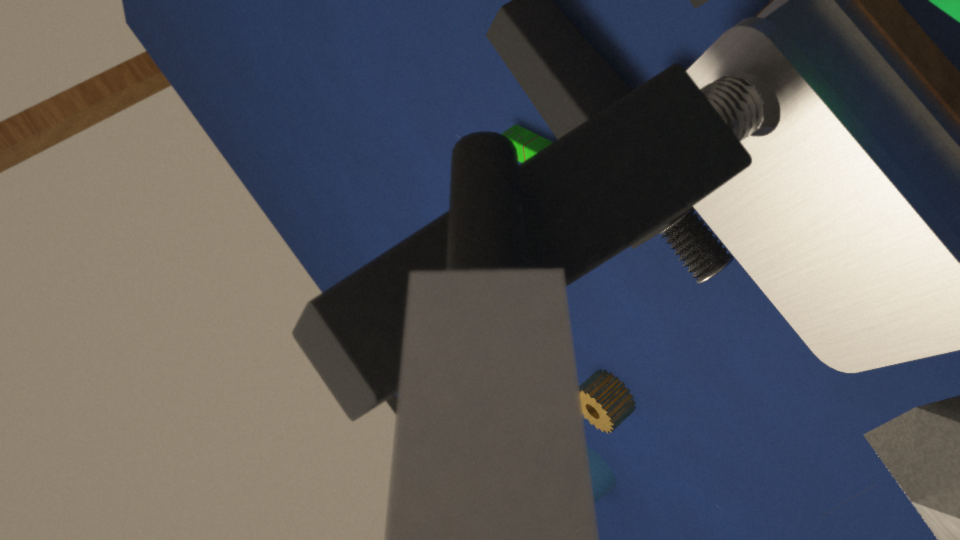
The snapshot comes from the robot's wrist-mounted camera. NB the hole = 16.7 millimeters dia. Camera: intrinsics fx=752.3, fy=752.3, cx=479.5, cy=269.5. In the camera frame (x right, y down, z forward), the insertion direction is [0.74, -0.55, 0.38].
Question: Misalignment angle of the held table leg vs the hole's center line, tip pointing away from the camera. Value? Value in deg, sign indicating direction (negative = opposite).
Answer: 8

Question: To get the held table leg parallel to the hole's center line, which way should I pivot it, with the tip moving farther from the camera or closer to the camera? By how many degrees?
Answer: 8° closer

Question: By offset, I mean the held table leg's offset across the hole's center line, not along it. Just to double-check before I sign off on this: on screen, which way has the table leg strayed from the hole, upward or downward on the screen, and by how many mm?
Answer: Upward, 2.0 mm

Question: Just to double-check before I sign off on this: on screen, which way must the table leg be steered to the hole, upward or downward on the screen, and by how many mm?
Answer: Downward, 2.0 mm

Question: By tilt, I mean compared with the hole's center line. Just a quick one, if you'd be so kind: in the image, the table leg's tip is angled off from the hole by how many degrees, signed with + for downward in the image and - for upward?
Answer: +3°

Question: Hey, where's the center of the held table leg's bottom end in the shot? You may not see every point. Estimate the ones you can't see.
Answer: (736, 105)

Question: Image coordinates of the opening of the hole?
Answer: (749, 105)

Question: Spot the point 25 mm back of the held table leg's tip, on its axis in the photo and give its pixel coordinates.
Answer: (674, 145)

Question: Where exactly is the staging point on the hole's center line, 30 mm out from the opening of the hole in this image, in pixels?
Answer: (668, 168)

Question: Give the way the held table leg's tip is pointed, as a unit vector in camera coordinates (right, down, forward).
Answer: [0.73, -0.47, 0.50]

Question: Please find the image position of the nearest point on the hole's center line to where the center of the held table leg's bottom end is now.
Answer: (746, 107)

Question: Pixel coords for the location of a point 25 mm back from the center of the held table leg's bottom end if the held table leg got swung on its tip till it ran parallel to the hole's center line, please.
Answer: (669, 156)

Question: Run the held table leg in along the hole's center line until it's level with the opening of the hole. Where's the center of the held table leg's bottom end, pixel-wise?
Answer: (739, 103)
